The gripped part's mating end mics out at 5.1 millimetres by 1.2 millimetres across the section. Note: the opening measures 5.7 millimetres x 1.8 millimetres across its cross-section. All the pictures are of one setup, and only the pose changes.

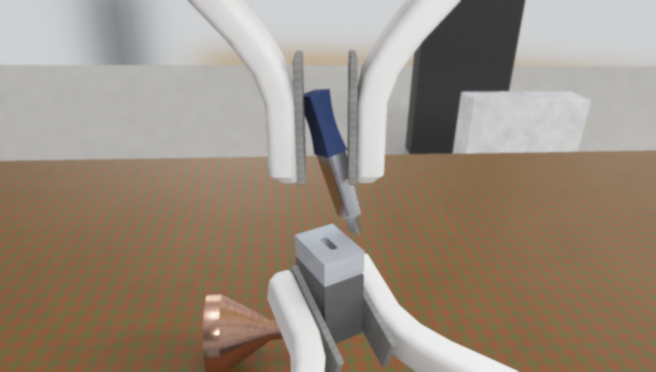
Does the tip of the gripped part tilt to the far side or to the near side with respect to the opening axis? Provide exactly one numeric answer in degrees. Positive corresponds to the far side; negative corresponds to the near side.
-7

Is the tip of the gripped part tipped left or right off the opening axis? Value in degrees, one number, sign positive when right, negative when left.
16

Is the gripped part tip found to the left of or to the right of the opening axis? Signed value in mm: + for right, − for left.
6

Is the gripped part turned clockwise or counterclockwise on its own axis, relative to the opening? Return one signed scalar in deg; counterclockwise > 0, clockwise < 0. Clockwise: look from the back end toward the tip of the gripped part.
-1

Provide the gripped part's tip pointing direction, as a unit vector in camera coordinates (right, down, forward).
[0.29, 0.91, 0.30]

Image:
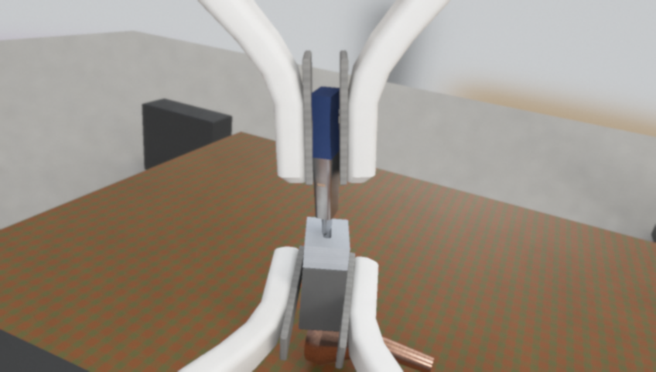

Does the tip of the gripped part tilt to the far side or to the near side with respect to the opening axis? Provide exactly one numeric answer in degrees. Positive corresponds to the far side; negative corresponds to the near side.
3

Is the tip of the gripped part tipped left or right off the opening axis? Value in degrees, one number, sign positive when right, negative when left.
5

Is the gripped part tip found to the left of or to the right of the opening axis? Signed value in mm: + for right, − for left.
0

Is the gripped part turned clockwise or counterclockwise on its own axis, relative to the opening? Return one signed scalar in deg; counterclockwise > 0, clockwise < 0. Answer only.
-19

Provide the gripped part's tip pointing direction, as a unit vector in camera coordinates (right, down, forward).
[0.01, 0.90, 0.44]

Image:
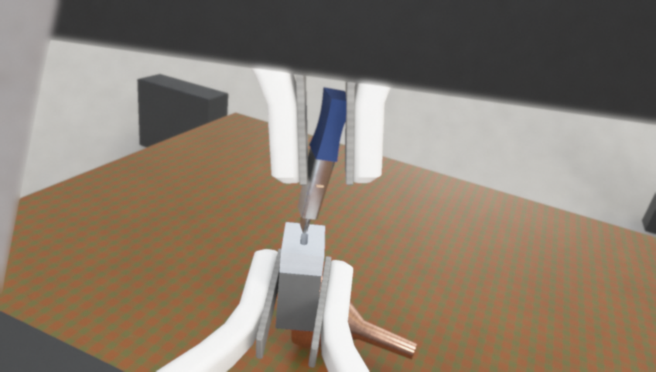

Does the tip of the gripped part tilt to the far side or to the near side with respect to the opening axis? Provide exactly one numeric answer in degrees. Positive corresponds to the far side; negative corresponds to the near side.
0

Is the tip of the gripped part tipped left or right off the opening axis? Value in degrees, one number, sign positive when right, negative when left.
-8

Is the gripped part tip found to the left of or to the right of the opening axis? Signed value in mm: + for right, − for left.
0

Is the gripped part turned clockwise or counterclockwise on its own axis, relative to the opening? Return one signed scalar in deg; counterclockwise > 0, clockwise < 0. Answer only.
14

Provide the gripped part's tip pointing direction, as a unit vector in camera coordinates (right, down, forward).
[-0.24, 0.87, 0.43]

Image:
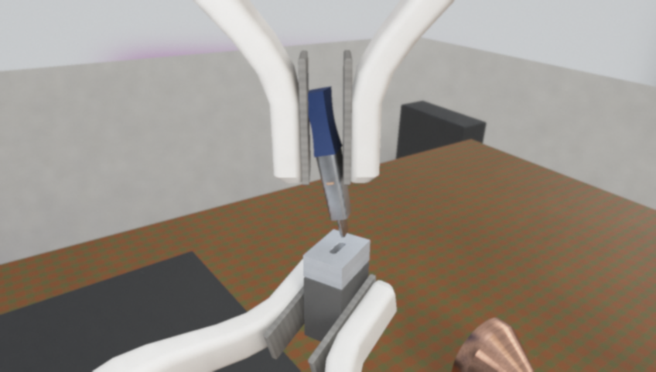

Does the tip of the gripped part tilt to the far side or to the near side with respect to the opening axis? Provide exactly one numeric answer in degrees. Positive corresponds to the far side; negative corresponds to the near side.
-8

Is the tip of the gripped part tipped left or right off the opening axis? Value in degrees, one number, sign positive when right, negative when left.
11

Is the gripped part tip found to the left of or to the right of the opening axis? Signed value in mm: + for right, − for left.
2

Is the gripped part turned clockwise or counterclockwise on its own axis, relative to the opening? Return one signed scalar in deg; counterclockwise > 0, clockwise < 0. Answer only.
17

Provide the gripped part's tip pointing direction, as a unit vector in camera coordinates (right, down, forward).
[0.19, 0.94, 0.28]

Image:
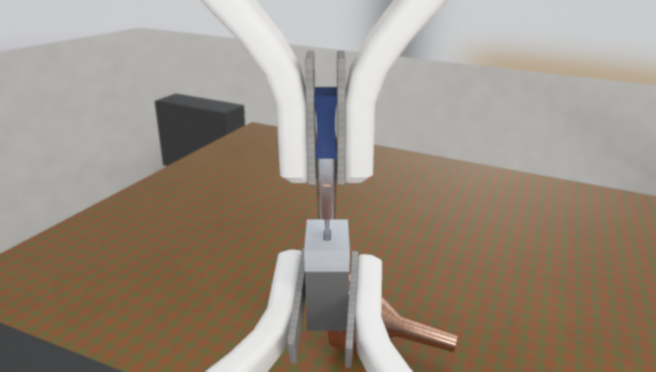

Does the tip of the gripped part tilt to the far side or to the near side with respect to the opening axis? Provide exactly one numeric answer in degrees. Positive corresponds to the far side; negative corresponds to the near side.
0

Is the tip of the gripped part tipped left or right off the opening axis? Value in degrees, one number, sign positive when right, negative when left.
0

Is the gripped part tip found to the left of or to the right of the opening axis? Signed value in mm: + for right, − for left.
0

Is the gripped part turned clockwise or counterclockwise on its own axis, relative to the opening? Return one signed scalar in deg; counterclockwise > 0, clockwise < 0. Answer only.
0

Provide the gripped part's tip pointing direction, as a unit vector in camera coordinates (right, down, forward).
[0.01, 0.90, 0.44]

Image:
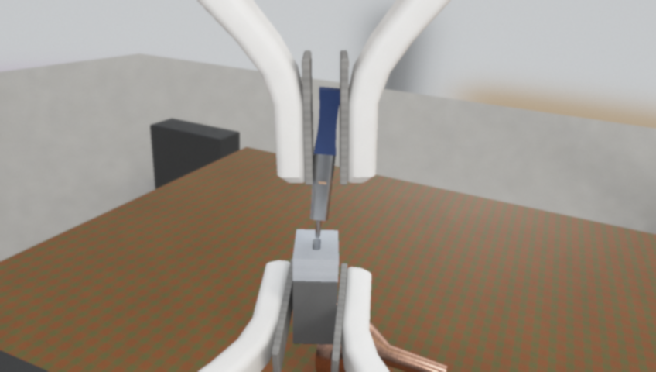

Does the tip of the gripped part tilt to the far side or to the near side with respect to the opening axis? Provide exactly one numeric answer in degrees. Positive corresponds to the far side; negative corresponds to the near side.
-6

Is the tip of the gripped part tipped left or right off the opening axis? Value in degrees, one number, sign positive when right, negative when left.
-4

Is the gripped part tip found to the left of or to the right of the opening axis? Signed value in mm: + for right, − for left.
0

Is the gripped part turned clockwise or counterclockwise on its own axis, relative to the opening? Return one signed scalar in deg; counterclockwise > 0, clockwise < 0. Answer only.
0

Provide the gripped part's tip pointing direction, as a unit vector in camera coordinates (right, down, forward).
[-0.09, 0.96, 0.27]

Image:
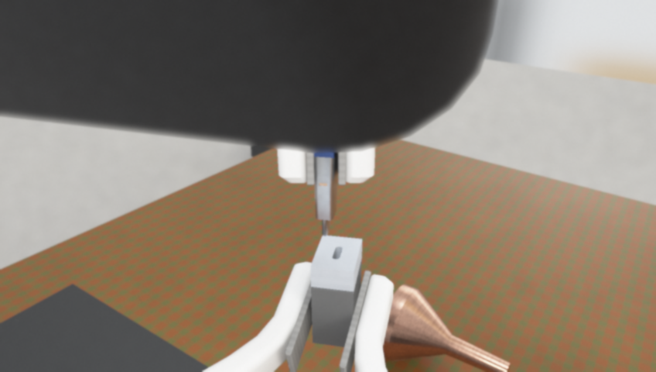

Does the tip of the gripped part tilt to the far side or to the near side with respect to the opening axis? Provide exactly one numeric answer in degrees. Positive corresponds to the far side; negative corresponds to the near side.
-3

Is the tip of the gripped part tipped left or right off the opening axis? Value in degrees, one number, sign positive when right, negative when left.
-1

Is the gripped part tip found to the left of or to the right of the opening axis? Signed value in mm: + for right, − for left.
-3

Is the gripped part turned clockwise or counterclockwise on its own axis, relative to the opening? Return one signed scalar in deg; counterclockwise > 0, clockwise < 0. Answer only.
0

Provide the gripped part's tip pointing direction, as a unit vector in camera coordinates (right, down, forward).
[0.00, 0.92, 0.39]

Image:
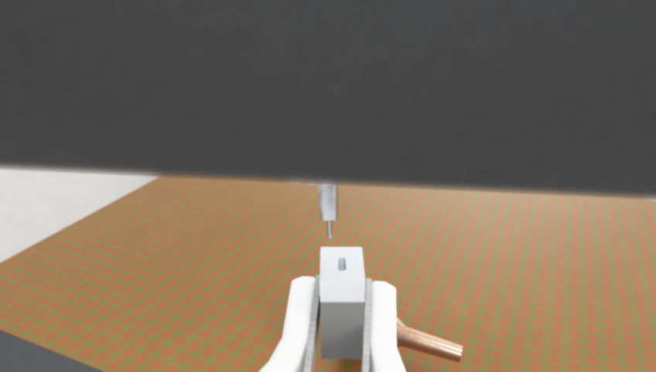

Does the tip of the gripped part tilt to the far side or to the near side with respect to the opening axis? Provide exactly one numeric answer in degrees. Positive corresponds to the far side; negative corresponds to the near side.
-8

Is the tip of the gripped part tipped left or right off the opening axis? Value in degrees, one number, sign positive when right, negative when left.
2

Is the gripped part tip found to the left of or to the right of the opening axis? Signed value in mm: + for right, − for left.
-3

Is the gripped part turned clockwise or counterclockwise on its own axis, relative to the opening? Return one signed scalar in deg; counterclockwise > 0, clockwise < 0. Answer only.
0

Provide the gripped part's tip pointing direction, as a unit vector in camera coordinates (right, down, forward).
[0.04, 0.95, 0.31]
